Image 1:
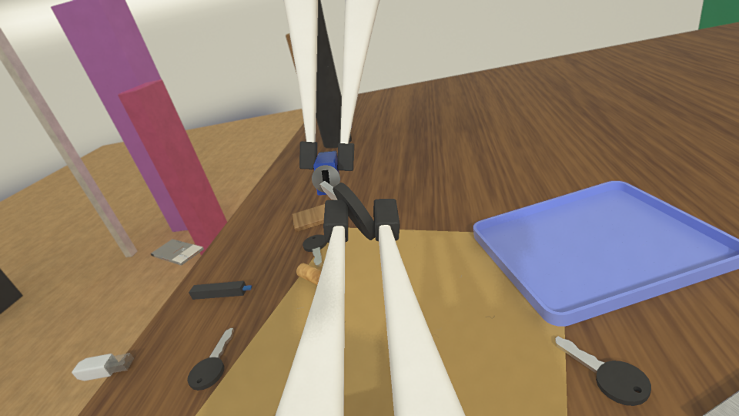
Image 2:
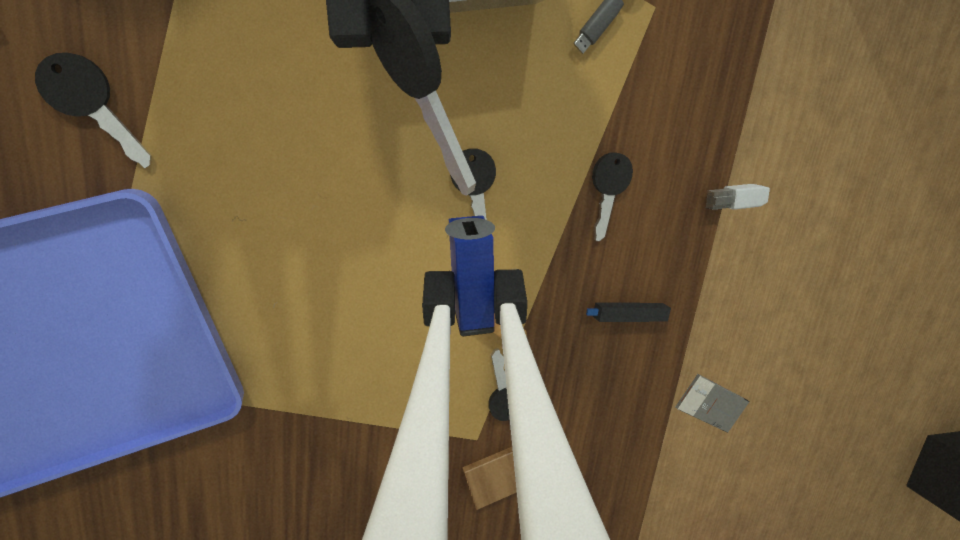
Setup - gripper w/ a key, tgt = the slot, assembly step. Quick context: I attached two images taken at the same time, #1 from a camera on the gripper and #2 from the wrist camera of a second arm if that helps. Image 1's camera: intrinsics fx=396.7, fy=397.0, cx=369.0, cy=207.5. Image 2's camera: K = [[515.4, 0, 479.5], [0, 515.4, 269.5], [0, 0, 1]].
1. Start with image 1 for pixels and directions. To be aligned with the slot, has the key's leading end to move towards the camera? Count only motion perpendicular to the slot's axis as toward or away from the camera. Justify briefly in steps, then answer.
Image 1: tip at (324, 188), slot at (325, 179)
Image 2: tip at (468, 192), slot at (470, 228)
Let g be the gap along the axis, d the offset away from image 1's camera, and s the offset to the right in image 1
s ≈ 0.5 mm
In image 1 it looks 4.5 mm out along the axis: 0.26 g + 0.97 d = 4.5
In image 2 it looks 10.2 mm out along the axis: 0.91 g + 0.42 d + 0.08 s = 10.2
Solving: g = 10.3 mm, d = 1.9 mm
=> yes

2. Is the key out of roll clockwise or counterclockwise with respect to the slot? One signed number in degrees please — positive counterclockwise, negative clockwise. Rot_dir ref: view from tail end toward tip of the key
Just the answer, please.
+25

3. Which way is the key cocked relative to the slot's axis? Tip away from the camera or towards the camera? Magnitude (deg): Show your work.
Tip at (324, 188)
50 mm back along its center line: (363, 217)
If it were straight, that would be at (316, 224)
The difference has a component of 14.5 px towards the camera
At about 2.47 px/mm, that's 14.5 / 2.47 = 5.9 mm
Its tail end leans asin(5.9 / 50) = 7° that way, so its tip points away from the camera
=> away, 7 degrees

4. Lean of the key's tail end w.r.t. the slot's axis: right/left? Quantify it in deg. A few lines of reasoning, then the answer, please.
Tip at (324, 188)
50 mm back along its center line: (363, 217)
If it were straight, that would be at (316, 224)
The difference has a component of 43.8 px right
At about 2.63 px/mm, that's 43.8 / 2.63 = 16.7 mm
Its tail end leans asin(16.7 / 50) = 20° that way, so its tip points left
=> right, 20 degrees

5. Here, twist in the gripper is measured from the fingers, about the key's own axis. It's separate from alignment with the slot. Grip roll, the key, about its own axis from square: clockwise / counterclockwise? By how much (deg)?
counterclockwise, 30 degrees

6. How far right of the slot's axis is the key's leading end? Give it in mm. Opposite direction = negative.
+0.5
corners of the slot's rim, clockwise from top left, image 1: (321, 170), (328, 169), (330, 187), (323, 188)
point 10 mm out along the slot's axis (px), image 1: (324, 184)
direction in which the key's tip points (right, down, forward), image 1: [-0.39, -0.27, 0.88]
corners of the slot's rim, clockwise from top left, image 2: (461, 222), (473, 221), (478, 234), (466, 235)
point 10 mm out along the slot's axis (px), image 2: (468, 196)
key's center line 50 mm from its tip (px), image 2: (386, 11)
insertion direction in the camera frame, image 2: [0.02, 0.87, 0.50]
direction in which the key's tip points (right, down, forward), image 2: [0.37, 0.77, 0.51]
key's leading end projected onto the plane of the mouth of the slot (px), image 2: (469, 225)
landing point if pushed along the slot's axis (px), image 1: (326, 182)
